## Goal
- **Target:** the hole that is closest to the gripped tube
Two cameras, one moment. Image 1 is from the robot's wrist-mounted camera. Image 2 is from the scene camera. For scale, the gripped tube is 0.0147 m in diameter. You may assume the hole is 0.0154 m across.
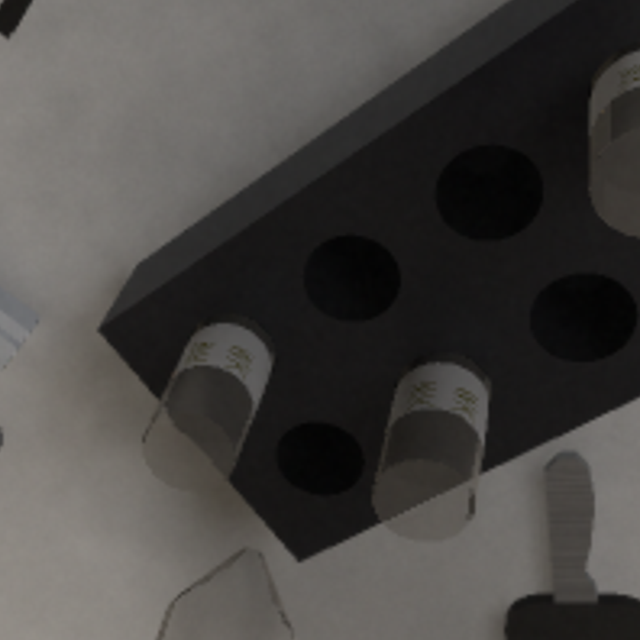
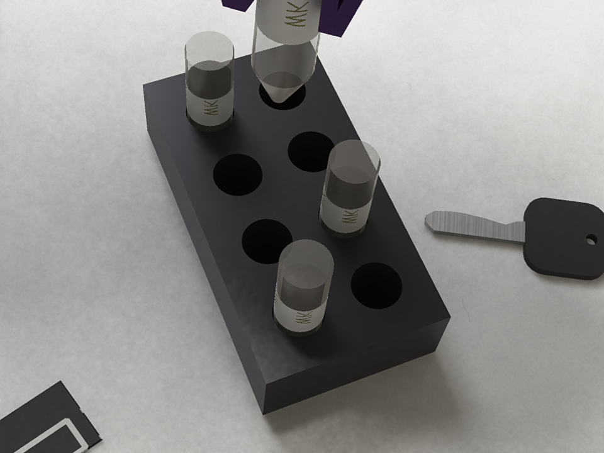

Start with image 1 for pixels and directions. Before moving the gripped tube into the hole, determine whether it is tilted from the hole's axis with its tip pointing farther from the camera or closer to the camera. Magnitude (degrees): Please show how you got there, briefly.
If it were straight, the gripped tube would be seen about 39° from end-on
It's seen about 40° from end-on
Its tail end leans 40 - 39 = 1° farther from the camera, so its tip points closer to the camera
So: 1° closer
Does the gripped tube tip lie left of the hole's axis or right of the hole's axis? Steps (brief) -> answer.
Tip at (250, 560), hole at (351, 279)
Gap along the axis ≈ 75.5 mm
Pushed straight in, it lands at (343, 278)
Its miss has a component of 7.2 px left
Scale that way ≈ 6.35 px/mm
Offset = 7.2 / 6.35 = 1.1 mm
So: left
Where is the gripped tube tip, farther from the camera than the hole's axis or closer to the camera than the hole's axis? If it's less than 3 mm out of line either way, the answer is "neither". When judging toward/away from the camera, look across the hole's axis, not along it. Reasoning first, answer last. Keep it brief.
Image 1: tip at (250, 560), hole at (351, 279)
Image 2: tip at (278, 96), hole at (267, 241)
Let g be the gap along the axis, d the offset away from image 1's camera, and s the offset to the right in image 1
s ≈ -1.1 mm
In image 1 it looks 34.4 mm out along the axis: 0.45 g + 0.89 d = 34.4
In image 2 it looks 34.5 mm out along the axis: 0.47 g - 0.4 d + 0.79 s = 34.5
Solving: g = 75.6 mm, d = 0.4 mm
So: neither
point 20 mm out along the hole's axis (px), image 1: (332, 338)
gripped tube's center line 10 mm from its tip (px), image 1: (233, 616)
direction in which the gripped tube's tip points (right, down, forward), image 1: [0.31, -0.56, 0.77]
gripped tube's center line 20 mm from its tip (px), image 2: (285, 43)
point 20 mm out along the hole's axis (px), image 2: (270, 208)
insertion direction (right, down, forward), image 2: [-0.07, 0.48, 0.87]
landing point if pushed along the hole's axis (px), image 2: (265, 244)
